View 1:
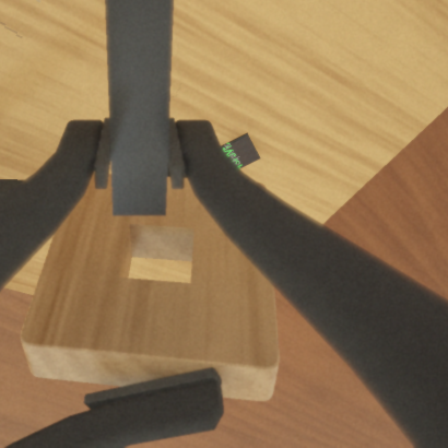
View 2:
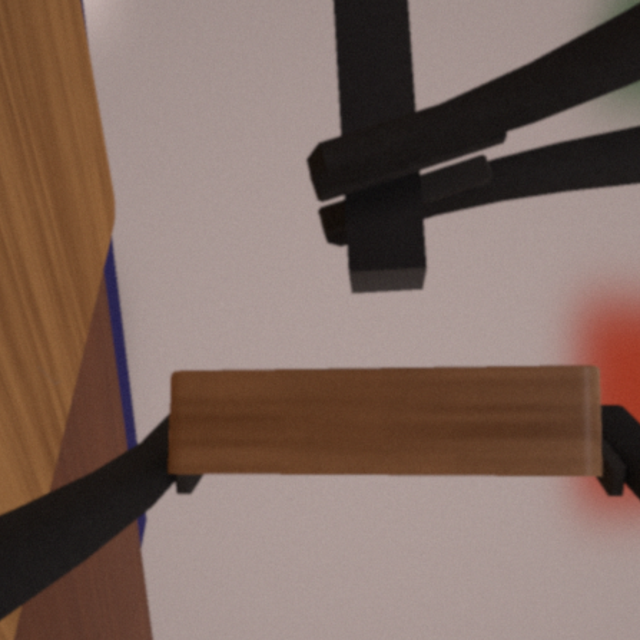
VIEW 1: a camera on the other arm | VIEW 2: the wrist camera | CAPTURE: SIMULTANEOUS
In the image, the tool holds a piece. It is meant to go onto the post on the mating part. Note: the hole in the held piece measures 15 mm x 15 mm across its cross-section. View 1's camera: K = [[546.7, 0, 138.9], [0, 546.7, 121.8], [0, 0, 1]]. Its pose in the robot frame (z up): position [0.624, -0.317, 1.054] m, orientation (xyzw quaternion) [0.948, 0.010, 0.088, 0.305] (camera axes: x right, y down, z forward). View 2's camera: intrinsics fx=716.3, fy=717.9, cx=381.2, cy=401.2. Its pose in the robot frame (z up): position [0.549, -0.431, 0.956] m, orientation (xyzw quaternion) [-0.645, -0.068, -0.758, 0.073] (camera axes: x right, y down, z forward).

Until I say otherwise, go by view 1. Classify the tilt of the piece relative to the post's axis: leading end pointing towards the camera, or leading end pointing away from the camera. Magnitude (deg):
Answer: Towards, 4 deg
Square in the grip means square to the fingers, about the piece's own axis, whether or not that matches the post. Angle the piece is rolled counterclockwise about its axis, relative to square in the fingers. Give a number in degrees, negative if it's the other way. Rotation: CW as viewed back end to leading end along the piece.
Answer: 6
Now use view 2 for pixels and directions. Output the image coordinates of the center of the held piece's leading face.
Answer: [398, 388]
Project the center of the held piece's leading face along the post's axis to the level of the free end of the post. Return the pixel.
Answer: [392, 289]
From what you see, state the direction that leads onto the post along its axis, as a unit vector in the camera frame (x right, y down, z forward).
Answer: [-0.06, -0.99, 0.12]
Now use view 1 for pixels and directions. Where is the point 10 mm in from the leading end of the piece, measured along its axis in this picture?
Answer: [159, 280]
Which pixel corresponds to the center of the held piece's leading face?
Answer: [158, 251]
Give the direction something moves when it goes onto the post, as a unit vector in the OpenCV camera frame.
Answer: [0.00, -0.84, -0.55]
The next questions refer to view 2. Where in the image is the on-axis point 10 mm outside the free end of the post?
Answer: [391, 351]
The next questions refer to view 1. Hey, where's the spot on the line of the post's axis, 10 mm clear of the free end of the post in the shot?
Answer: [139, 233]
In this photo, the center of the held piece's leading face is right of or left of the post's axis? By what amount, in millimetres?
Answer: Right, 4.1 mm
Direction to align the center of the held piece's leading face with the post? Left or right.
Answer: Left
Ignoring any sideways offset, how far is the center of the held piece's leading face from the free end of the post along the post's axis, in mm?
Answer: 14.8 mm
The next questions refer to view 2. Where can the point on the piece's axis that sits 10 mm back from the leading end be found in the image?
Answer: [398, 458]
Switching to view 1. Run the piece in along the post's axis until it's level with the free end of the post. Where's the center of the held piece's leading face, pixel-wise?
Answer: [159, 200]
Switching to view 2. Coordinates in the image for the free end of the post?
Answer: [387, 281]
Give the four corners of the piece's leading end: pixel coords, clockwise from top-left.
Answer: [163, 370], [603, 364], [554, 401], [280, 403]
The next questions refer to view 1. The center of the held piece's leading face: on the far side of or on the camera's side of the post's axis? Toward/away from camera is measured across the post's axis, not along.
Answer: Camera's side
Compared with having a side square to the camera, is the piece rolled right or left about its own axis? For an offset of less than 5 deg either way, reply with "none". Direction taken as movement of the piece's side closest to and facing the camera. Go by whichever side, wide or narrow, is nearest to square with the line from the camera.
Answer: Left
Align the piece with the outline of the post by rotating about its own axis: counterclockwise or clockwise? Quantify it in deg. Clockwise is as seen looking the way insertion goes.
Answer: Clockwise, 8 deg
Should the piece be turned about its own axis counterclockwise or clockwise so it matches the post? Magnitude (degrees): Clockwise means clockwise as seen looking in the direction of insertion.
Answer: Clockwise, 8 deg
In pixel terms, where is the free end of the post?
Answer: [139, 198]
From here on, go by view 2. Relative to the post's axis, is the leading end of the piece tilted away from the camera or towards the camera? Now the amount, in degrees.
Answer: Towards, 3 deg
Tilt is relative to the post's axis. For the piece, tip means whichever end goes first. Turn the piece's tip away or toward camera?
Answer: away
